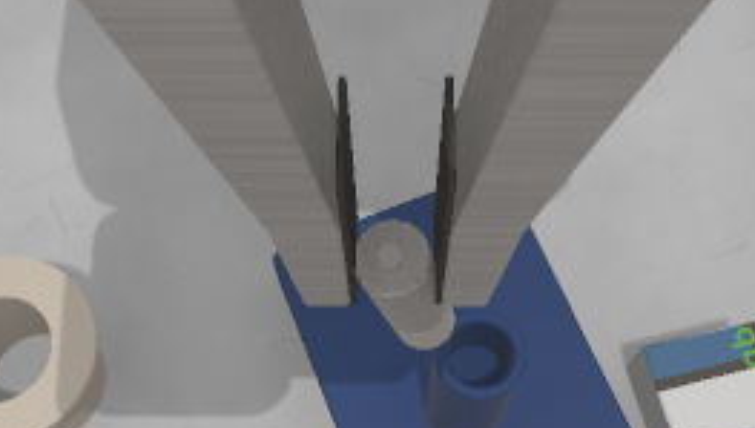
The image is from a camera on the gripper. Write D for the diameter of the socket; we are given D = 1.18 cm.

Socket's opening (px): (480, 353)
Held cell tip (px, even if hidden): (424, 319)
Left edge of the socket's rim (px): (447, 346)
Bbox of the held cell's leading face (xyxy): [395, 291, 453, 348]
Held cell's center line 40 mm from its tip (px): (394, 264)
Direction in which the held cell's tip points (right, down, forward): [0.13, 0.25, 0.96]
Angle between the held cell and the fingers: 10°
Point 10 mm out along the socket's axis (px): (484, 336)
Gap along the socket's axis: 5.0 mm
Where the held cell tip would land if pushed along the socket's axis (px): (423, 328)

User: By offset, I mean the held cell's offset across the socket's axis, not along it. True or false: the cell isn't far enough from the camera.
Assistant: False

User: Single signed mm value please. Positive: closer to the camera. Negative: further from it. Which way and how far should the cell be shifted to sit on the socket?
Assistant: 2.6

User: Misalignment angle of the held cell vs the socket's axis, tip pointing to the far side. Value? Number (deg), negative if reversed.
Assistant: 8

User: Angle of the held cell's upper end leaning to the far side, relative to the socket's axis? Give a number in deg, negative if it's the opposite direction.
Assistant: -8
